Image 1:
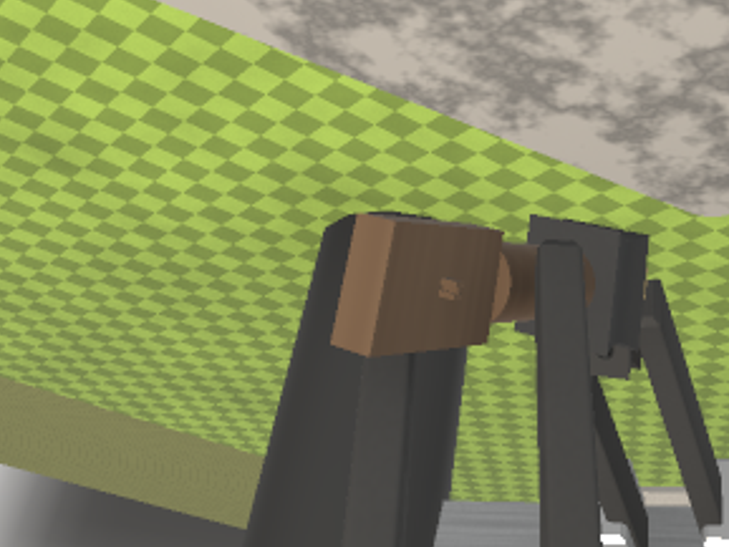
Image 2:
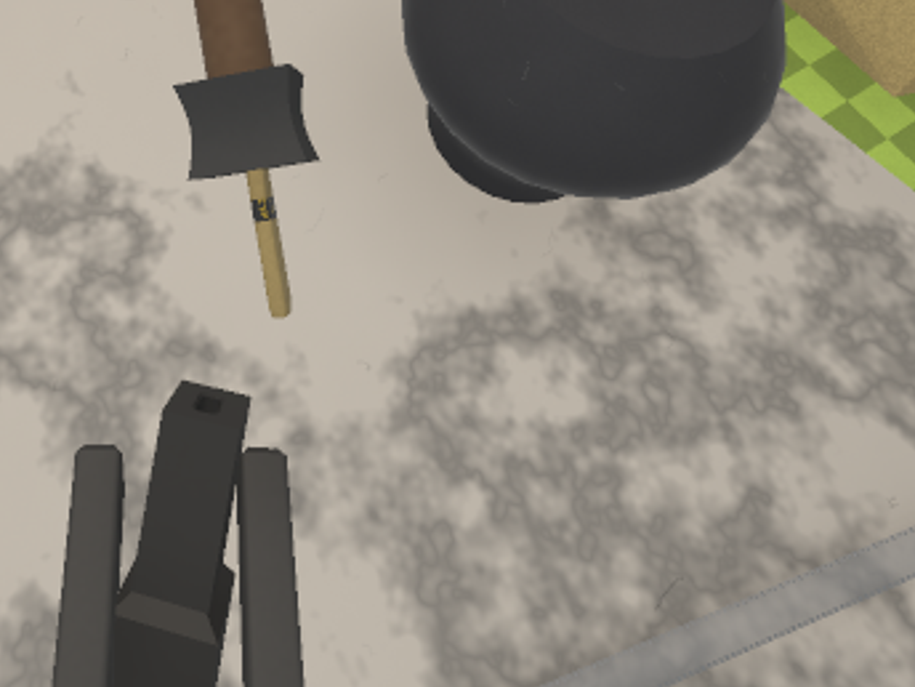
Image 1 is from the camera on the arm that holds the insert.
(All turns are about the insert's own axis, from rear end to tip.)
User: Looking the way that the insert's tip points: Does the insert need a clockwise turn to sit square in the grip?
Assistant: No

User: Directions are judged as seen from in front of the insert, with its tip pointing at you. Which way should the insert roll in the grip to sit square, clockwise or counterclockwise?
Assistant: Clockwise

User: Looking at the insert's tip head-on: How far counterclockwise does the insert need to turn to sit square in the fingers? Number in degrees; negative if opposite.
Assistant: -10

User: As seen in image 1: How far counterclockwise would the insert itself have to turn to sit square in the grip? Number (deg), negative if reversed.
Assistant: +10
